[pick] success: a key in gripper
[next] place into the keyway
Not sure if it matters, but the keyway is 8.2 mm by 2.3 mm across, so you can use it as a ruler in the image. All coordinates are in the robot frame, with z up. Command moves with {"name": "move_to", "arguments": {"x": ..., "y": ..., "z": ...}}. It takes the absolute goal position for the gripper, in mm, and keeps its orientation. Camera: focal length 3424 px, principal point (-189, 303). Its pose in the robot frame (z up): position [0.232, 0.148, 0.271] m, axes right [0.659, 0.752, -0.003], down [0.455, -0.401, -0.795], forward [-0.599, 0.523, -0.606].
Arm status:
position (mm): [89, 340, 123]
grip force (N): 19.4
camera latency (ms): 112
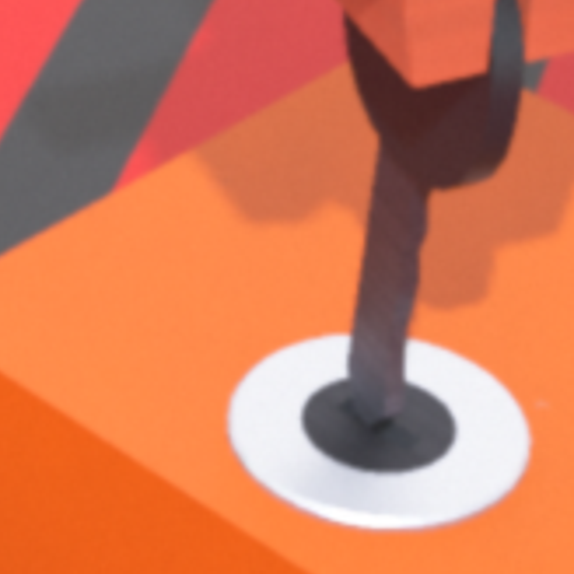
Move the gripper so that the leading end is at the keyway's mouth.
{"name": "move_to", "arguments": {"x": 90, "y": 340, "z": 123}}
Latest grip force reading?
19.4 N
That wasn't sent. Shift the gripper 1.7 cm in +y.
{"name": "move_to", "arguments": {"x": 89, "y": 357, "z": 123}}
